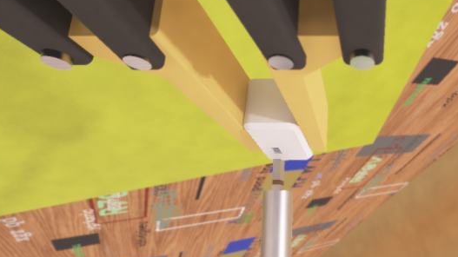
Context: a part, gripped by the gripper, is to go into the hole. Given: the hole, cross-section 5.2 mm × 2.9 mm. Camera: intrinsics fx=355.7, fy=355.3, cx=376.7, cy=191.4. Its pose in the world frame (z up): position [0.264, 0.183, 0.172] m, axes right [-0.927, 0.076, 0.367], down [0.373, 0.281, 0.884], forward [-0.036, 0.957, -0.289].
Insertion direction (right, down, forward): [0.00, -0.96, 0.28]
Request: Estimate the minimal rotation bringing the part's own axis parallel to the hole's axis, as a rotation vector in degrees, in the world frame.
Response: [11, -1, -4]
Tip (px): (278,160)
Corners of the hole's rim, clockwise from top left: (269,147), (278,147), (282,153), (273,153)
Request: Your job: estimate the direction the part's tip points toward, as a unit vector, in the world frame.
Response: [-0.38, -0.20, -0.90]
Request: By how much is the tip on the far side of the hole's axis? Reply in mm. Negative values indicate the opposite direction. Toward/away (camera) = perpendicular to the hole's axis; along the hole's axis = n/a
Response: +3.9
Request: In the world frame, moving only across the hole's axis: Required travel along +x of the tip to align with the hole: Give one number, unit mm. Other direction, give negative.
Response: -0.3
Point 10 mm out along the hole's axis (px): (273,179)
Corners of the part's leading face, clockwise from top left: (273,158), (280,159), (284,161), (277,161)
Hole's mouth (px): (276,150)
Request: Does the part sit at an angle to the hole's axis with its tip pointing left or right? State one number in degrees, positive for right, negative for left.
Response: -3
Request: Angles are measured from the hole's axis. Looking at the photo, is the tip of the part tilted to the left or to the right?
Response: To the left.
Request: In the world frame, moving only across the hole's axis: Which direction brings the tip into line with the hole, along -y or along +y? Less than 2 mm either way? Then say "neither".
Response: -y
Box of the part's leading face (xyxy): [273, 158, 284, 161]
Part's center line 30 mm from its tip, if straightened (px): (271,248)
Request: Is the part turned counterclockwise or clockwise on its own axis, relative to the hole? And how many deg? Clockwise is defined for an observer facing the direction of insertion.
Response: Hard to tell from this view: somewhere between 4 deg clockwise and 29 deg counterclockwise. A closer look or another angle would help.
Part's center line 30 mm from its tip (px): (276,249)
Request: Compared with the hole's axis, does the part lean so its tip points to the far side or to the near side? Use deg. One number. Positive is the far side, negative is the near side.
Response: -11
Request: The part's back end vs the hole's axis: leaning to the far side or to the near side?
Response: Far side
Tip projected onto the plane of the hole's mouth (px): (279,155)
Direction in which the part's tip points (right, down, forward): [0.01, -1.00, 0.08]
